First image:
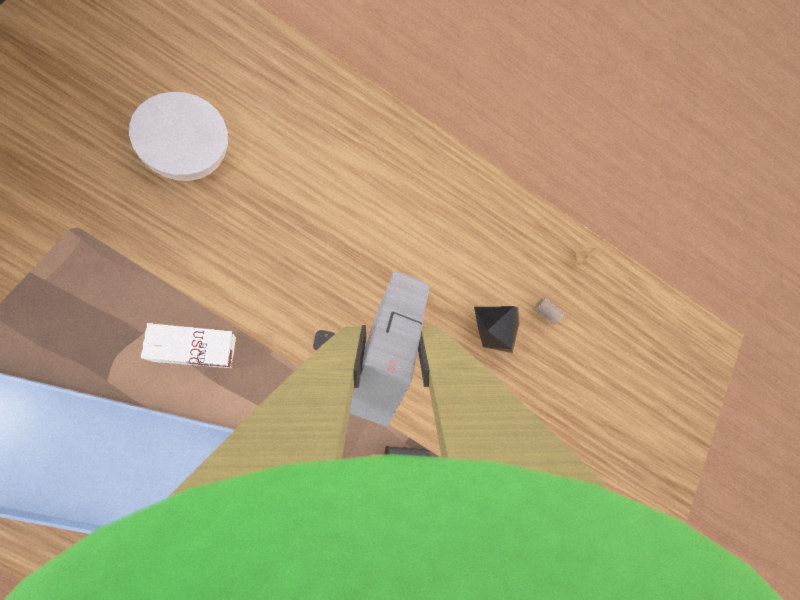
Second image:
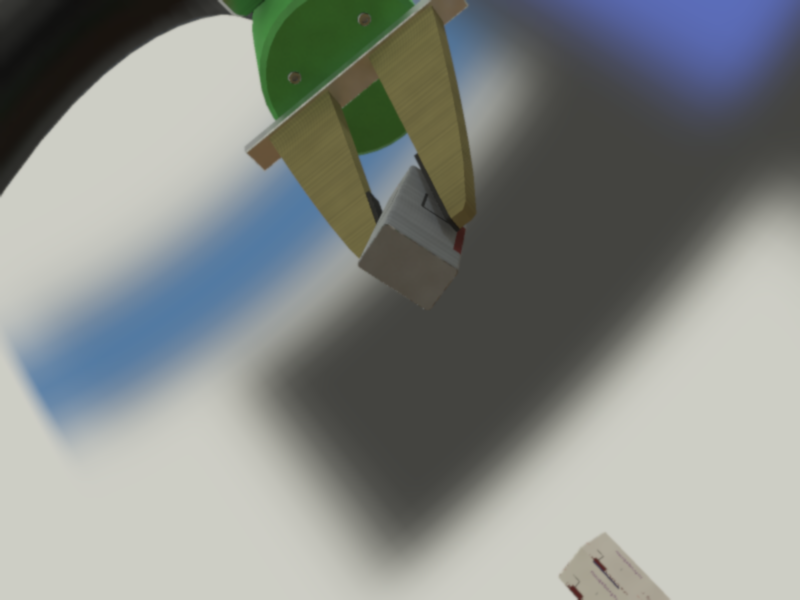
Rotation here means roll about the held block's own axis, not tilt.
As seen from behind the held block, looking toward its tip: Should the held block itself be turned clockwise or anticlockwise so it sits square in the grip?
Anticlockwise

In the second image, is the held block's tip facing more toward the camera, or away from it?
Toward
